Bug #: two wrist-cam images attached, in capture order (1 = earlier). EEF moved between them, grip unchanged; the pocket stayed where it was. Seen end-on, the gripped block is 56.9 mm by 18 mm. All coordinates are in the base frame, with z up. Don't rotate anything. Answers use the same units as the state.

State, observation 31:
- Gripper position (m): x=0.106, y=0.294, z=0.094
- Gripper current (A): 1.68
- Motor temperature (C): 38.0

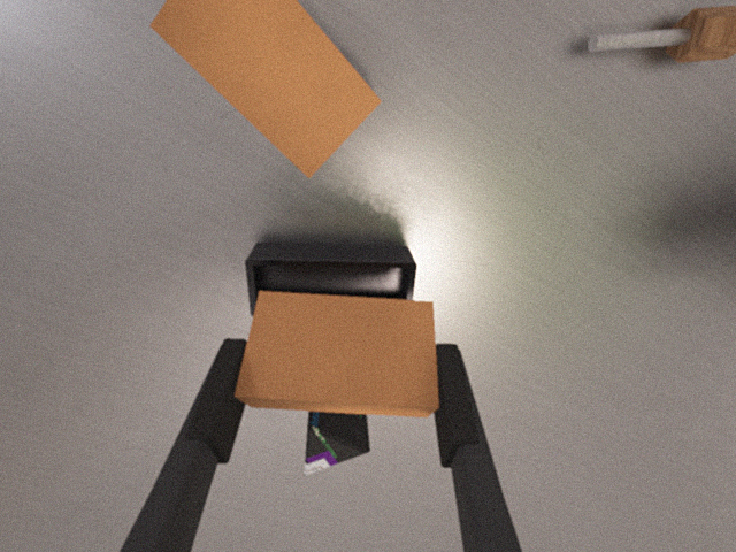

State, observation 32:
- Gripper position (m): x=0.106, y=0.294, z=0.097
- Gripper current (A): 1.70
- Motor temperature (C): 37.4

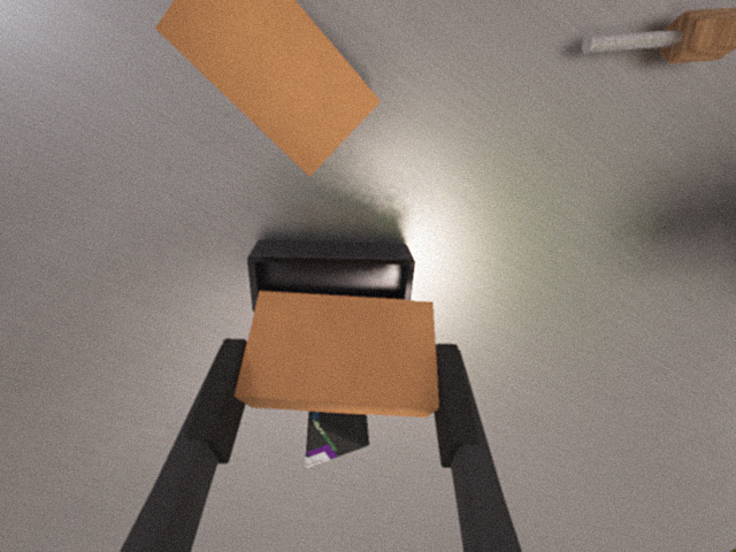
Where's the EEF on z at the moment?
0.097
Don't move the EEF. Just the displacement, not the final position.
x=0.000, y=0.000, z=0.000
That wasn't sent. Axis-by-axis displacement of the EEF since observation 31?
x=0.000, y=0.000, z=0.003
